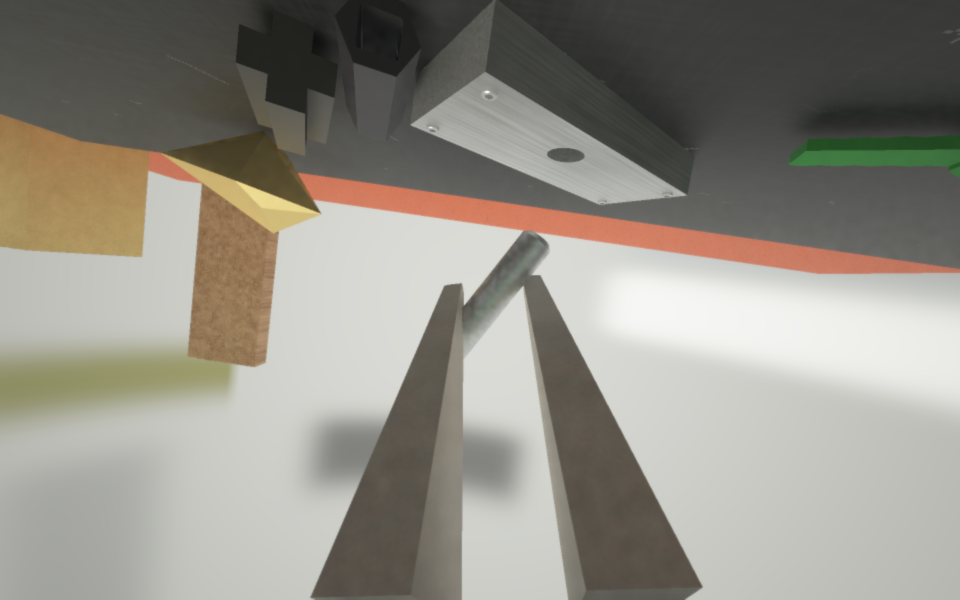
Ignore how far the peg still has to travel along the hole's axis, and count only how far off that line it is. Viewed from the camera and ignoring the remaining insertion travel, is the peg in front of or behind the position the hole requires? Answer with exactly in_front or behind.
in_front
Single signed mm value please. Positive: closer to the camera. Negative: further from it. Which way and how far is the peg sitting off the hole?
14.9
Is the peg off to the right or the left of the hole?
It's off to the left.
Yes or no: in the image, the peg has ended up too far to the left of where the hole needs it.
Yes
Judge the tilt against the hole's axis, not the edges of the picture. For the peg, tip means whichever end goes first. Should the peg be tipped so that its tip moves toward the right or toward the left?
Its tip should move toward the left.
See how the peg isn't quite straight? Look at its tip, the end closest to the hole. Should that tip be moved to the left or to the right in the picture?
Left
